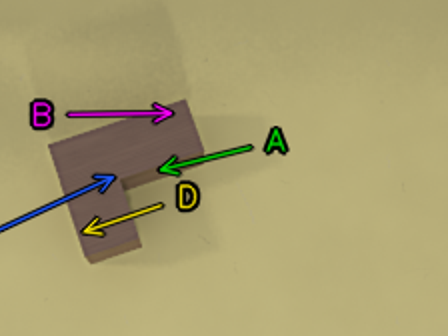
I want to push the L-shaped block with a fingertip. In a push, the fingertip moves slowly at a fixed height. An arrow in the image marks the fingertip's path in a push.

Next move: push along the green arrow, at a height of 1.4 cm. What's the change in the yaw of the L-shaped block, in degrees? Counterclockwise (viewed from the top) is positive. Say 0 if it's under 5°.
0
